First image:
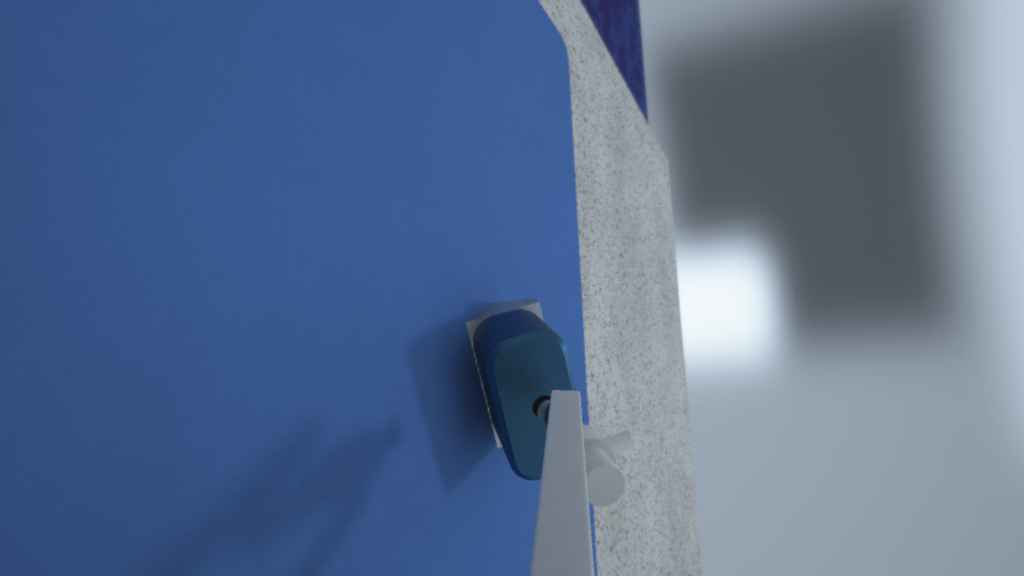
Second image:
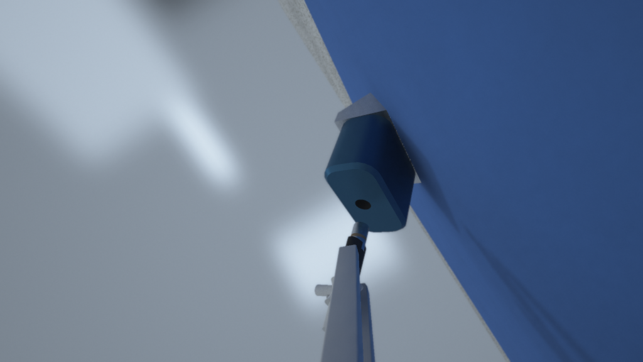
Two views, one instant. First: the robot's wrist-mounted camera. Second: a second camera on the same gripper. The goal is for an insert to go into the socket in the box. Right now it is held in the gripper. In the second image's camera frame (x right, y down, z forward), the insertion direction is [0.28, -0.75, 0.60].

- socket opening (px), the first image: (544,406)
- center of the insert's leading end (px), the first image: (549,410)
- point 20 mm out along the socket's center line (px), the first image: (561,433)
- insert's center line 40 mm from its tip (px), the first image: (593,471)
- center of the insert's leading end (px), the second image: (361,226)
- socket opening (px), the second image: (363,204)
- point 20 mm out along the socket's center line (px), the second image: (352,241)
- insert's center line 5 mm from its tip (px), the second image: (359,235)
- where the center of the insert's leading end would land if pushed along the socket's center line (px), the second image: (366,208)
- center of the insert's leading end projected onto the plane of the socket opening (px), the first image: (540,398)
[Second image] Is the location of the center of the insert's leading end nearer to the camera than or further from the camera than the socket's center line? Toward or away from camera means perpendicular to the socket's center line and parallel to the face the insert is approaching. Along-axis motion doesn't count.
further
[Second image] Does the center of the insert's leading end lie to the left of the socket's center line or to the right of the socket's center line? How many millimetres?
right, 2.0 mm
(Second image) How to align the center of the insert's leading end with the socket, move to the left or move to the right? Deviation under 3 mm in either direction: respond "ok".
ok
